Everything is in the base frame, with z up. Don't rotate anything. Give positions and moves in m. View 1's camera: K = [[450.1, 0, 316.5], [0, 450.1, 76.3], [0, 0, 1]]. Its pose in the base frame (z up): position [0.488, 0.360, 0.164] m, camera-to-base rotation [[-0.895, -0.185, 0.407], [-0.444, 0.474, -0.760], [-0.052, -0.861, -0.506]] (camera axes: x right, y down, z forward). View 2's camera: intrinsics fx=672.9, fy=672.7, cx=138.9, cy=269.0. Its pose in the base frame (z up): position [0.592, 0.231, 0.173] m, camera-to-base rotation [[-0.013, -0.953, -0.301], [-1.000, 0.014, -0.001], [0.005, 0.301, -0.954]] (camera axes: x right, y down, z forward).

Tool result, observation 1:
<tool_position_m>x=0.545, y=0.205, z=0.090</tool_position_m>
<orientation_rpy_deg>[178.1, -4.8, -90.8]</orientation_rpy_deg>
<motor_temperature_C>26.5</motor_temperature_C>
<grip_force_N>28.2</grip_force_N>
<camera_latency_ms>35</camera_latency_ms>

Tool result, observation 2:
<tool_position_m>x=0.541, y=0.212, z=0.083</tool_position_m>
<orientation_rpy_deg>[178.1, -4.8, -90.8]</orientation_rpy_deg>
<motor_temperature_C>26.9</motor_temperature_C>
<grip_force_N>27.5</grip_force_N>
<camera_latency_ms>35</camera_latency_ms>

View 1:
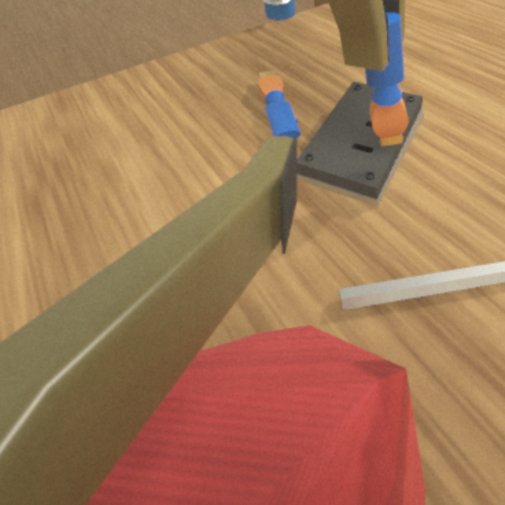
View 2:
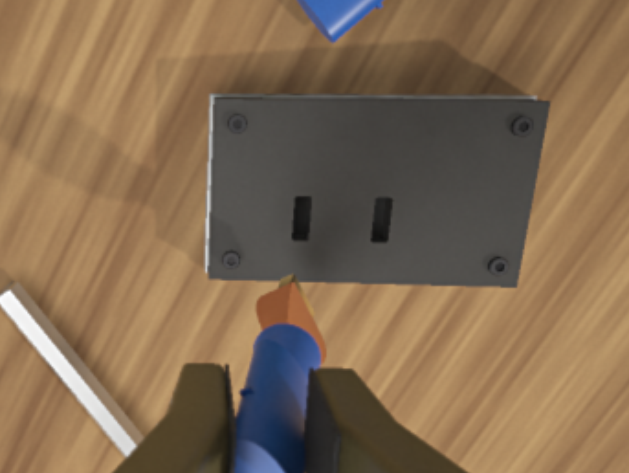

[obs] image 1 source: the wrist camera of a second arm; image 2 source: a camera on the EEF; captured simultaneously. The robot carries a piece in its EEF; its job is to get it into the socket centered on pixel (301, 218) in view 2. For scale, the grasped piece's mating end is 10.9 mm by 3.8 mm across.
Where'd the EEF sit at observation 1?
x=0.545, y=0.205, z=0.090
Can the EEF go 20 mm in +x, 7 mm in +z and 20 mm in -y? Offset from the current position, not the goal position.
x=0.020, y=-0.020, z=0.007
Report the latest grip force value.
27.5 N
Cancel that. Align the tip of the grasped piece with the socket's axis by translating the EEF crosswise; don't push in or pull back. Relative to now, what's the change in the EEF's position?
x=0.016, y=-0.002, z=0.000
